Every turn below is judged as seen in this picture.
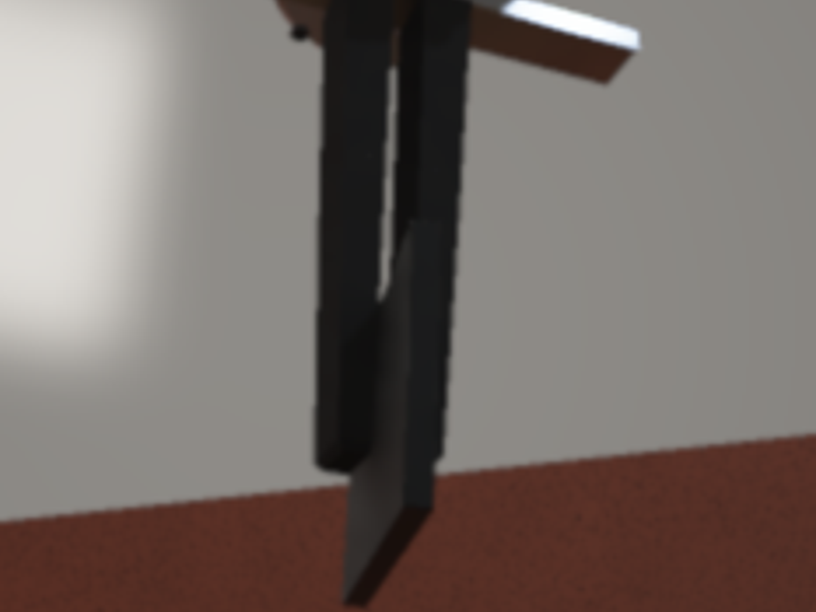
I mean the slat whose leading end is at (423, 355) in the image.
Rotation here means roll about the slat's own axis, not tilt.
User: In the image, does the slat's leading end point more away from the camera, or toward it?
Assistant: Toward
